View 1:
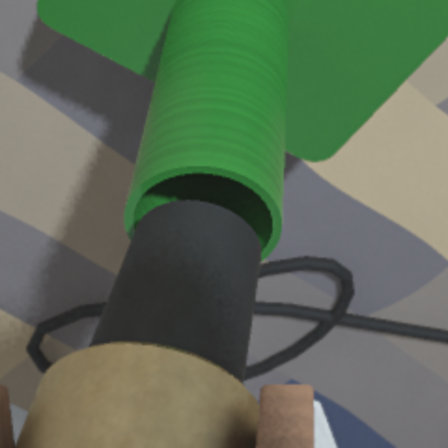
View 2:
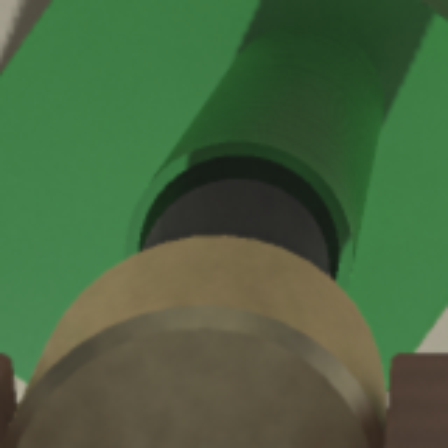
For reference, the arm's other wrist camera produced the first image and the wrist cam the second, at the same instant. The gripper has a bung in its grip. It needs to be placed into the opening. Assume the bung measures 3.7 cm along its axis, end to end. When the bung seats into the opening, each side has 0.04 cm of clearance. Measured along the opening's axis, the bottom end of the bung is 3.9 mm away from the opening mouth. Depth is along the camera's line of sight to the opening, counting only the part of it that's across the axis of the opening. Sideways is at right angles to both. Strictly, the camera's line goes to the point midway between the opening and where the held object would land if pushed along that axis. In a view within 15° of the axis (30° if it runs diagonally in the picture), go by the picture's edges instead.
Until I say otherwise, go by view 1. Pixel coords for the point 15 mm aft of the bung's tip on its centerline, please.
(171, 345)
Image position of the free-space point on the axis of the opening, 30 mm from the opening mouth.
(174, 436)
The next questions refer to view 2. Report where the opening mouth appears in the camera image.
(238, 254)
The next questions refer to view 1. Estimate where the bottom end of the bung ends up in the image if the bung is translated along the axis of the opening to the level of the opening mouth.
(201, 224)
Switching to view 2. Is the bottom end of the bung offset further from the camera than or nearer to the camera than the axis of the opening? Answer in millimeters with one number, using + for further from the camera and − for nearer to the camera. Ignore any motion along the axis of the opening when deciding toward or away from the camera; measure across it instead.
-0.1
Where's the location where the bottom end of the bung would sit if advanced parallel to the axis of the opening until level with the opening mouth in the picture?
(242, 254)
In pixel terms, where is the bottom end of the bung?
(235, 271)
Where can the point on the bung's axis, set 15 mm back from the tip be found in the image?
(221, 349)
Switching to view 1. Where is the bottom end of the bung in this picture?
(197, 246)
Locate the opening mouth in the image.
(203, 224)
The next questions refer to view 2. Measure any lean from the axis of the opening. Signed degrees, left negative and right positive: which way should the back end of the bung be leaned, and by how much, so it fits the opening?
-5°
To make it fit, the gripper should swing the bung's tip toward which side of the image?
Right
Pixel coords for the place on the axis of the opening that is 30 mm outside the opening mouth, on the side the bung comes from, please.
(166, 423)
